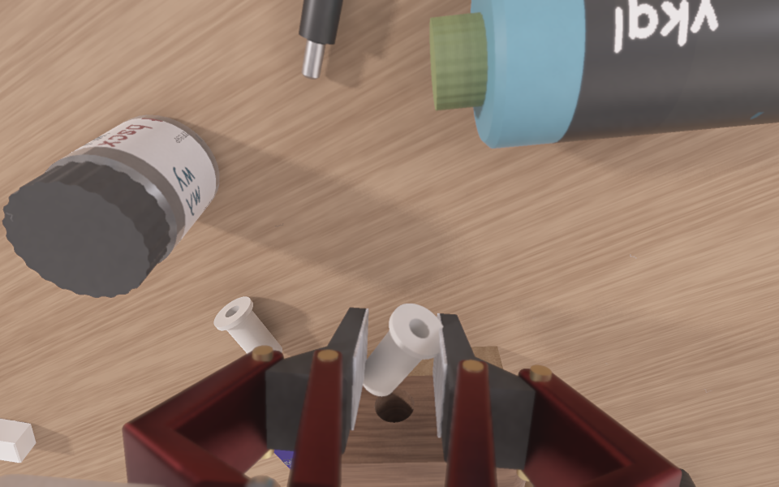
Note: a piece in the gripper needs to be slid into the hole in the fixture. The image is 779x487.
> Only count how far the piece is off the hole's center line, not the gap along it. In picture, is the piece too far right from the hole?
No
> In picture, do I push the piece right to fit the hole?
Yes
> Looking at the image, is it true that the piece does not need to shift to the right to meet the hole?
No
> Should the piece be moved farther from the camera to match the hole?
No
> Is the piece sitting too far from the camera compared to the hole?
Yes
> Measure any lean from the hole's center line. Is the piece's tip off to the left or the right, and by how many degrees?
The left, 28°
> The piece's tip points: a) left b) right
a
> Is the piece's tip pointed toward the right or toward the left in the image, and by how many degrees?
Toward the left, 28°
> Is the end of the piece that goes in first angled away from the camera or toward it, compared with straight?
away
